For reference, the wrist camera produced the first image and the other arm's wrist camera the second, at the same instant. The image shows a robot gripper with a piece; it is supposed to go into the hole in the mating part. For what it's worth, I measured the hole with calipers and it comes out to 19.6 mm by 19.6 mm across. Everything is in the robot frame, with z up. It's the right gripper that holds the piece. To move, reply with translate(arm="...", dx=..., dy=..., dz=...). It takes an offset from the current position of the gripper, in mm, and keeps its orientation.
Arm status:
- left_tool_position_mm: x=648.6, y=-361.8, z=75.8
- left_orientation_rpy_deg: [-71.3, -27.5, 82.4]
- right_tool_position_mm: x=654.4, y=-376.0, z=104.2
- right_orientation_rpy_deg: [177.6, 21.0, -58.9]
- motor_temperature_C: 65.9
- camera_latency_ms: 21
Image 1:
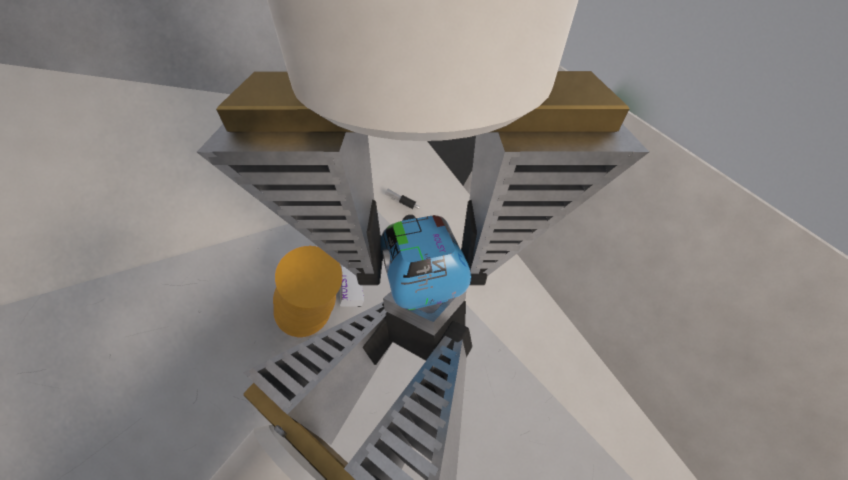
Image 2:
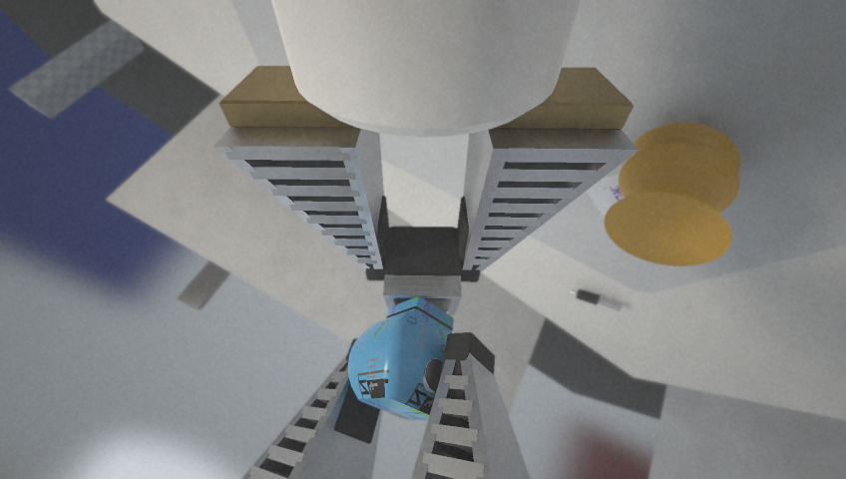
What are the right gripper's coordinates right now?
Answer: x=654.4, y=-376.0, z=104.2
